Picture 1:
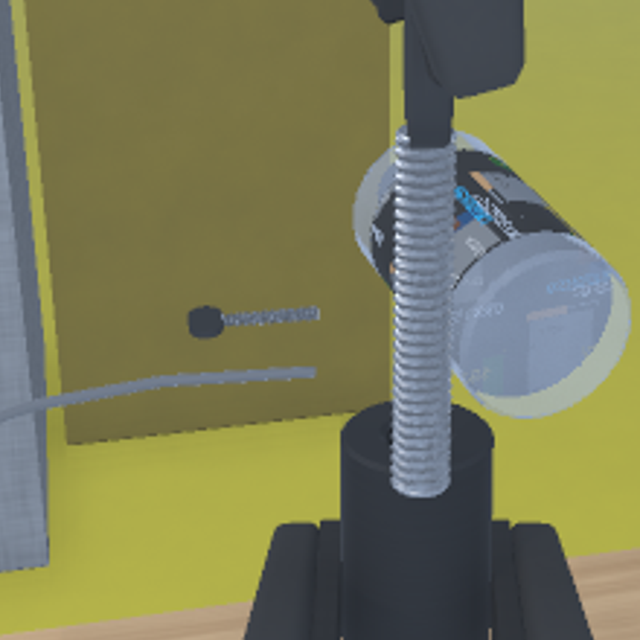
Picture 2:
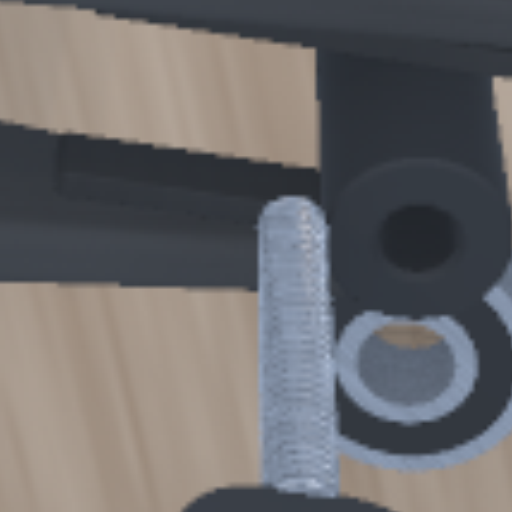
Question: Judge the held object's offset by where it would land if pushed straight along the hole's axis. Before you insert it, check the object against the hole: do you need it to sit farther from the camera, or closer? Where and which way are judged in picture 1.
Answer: Farther

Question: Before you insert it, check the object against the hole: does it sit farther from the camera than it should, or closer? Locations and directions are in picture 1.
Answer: Closer

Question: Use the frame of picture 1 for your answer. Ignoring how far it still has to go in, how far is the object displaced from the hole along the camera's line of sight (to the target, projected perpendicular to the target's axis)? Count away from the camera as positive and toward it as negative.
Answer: -9.1 mm
